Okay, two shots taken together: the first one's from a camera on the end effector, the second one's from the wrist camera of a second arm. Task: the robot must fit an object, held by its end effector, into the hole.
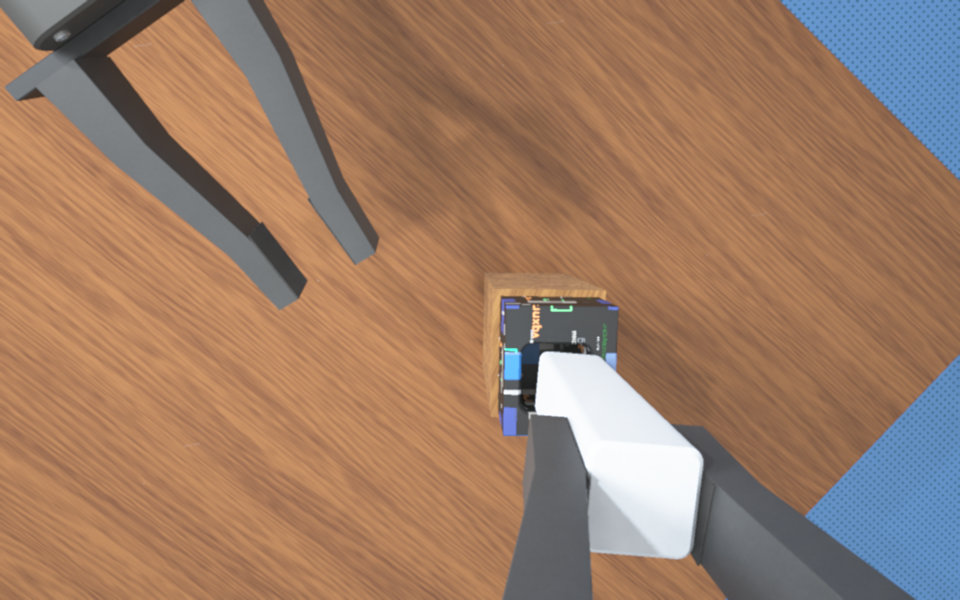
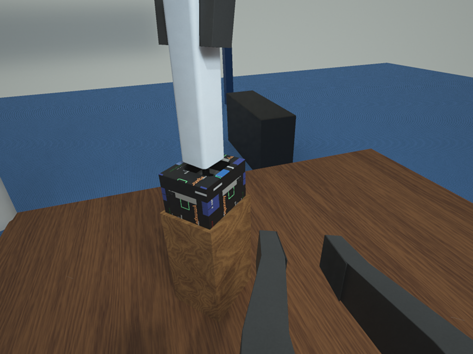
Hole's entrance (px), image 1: (556, 379)
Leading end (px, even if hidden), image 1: (569, 384)
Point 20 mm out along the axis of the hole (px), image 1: (564, 391)
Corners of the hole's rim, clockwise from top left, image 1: (521, 343), (592, 344), (589, 413), (519, 413)
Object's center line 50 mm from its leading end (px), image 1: (590, 418)
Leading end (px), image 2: (203, 160)
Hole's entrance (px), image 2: (207, 165)
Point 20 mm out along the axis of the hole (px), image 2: (205, 142)
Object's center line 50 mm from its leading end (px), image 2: (198, 100)
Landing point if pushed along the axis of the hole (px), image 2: (203, 163)
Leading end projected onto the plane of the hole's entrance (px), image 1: (567, 382)
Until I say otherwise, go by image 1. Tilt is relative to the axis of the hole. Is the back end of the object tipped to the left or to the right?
left
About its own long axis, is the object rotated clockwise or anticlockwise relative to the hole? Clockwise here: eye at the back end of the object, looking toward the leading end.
Clockwise
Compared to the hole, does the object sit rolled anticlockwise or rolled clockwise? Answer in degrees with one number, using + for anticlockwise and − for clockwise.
-4
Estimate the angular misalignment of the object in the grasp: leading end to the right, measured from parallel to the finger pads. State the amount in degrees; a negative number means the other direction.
2
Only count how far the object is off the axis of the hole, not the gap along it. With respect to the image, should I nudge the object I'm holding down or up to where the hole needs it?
up
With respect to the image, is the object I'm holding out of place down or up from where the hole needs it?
down
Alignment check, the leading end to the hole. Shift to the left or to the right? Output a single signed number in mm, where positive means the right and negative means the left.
-5
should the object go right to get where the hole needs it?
no
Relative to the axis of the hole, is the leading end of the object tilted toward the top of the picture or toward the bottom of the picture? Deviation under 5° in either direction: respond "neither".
neither
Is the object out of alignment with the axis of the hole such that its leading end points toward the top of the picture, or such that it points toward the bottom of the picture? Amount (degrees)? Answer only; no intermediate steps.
Down, 1°
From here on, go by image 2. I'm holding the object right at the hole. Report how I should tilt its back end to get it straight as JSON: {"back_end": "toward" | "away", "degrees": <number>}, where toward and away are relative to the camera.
{"back_end": "away", "degrees": 2}
